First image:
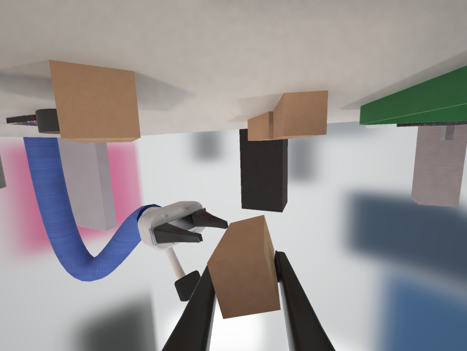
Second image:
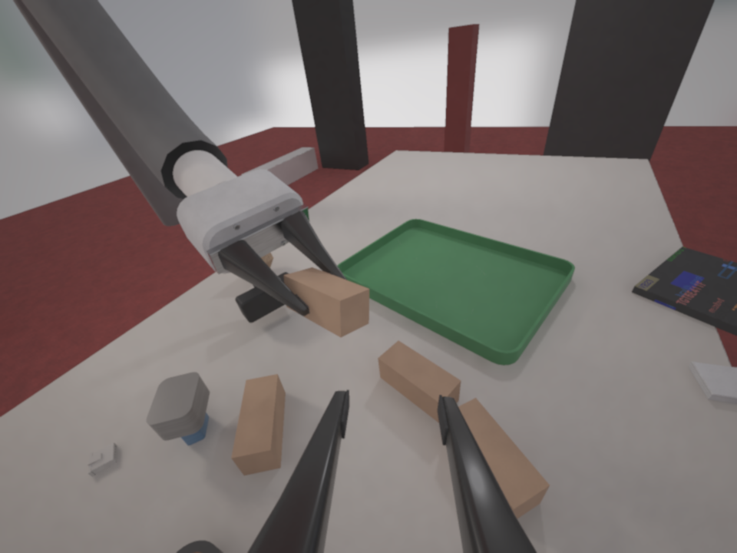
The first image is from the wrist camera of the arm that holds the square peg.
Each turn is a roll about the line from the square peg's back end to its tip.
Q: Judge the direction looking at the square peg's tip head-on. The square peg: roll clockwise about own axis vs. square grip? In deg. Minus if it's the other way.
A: 18.0
